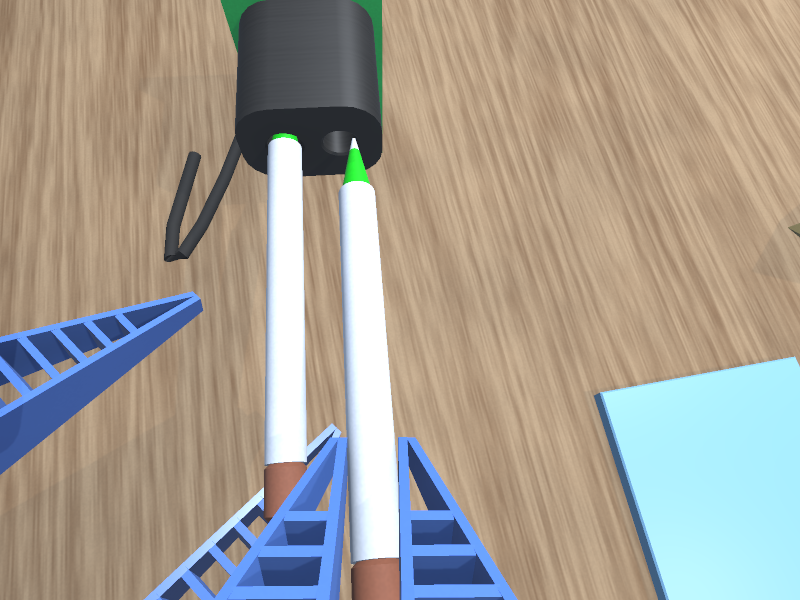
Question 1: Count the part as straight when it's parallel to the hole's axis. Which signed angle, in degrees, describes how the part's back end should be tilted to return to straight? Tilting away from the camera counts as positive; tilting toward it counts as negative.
+10°
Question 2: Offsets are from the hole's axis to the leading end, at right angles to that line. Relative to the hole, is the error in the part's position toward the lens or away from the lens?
Toward the lens
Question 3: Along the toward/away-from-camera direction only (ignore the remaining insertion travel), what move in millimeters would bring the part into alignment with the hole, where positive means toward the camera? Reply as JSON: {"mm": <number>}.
{"mm": -3.8}
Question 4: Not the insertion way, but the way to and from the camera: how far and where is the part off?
3.8 mm too close to the camera
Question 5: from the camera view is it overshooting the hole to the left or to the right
to the right
